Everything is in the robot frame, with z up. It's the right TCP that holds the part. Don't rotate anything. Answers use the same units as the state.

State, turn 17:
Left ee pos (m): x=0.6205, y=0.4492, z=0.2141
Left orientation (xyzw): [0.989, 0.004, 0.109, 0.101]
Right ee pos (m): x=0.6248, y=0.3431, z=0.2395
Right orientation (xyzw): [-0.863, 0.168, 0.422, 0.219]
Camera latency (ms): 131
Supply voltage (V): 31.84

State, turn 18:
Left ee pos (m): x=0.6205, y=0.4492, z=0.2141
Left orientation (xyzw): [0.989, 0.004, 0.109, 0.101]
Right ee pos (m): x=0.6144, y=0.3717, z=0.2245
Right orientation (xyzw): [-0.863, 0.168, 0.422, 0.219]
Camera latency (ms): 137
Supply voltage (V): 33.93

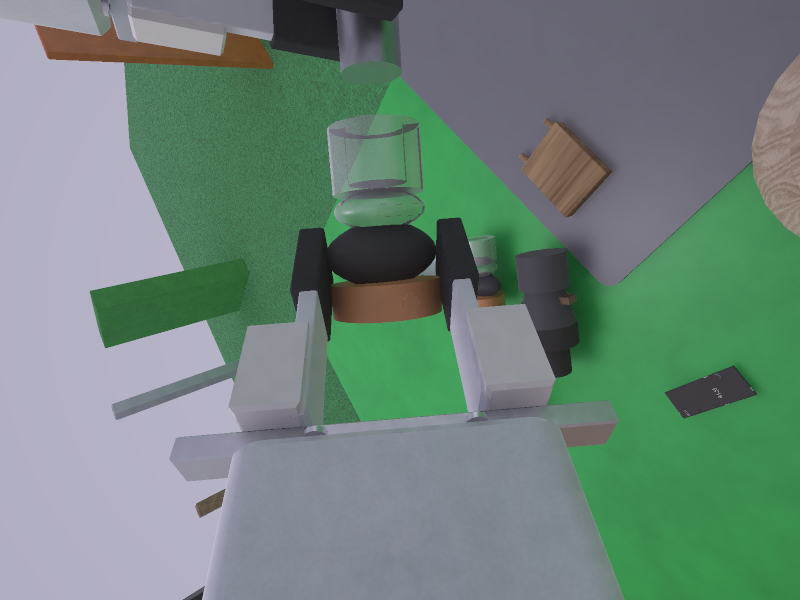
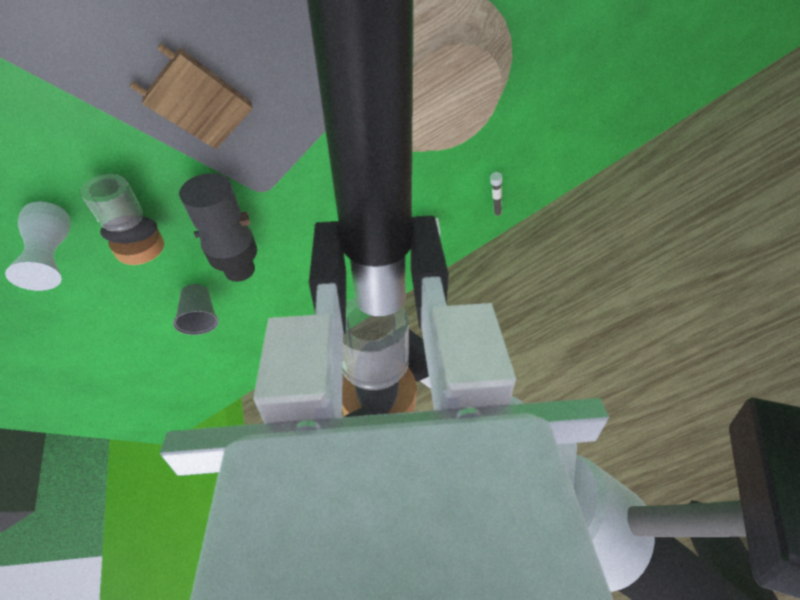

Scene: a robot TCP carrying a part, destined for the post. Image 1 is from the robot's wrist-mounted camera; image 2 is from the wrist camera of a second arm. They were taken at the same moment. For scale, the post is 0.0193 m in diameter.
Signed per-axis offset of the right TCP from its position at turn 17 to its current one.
x=-0.0104, y=0.0286, z=-0.0150
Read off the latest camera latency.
137 ms
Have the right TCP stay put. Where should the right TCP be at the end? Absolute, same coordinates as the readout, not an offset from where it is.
x=0.6144, y=0.3717, z=0.2245
